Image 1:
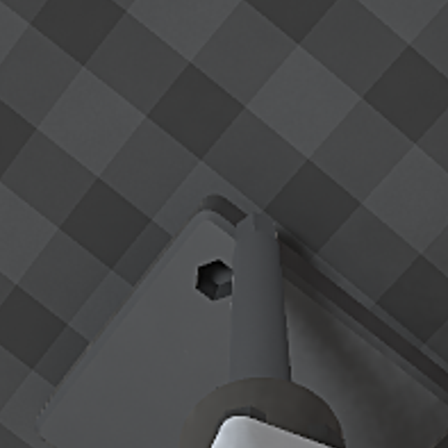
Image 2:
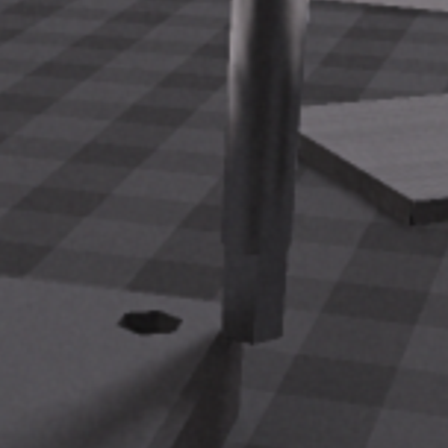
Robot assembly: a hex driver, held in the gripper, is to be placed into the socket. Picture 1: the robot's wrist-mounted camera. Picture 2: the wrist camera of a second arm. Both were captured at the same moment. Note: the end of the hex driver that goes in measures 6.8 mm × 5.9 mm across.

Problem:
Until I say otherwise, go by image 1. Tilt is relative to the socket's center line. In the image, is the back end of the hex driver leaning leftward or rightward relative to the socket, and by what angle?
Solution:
Rightward, 4.6°

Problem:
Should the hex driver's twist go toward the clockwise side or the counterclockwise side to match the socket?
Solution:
clockwise

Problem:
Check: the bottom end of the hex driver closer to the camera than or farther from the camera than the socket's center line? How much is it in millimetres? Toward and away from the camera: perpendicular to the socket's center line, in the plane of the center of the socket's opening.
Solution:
9.6 mm closer

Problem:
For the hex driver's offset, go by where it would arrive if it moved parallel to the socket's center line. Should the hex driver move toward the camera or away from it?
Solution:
away

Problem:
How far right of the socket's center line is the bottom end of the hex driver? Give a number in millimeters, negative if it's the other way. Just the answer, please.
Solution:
4.0

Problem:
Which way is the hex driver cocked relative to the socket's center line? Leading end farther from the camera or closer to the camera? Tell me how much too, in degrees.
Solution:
1.2° closer

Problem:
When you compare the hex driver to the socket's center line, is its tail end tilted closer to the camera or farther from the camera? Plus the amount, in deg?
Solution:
1.2° farther
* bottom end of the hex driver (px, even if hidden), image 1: [256, 231]
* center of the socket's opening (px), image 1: [216, 280]
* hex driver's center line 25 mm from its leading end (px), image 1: [257, 290]
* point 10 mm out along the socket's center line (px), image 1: [209, 301]
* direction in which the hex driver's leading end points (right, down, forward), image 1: [-0.03, -0.41, 0.91]
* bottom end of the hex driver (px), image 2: [251, 331]
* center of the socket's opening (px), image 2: [149, 322]
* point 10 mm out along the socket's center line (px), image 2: [152, 230]
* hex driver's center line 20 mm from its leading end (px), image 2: [261, 143]
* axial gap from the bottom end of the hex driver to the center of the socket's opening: 0.4 mm
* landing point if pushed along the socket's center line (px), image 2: [250, 335]
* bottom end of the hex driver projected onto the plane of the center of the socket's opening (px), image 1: [256, 231]
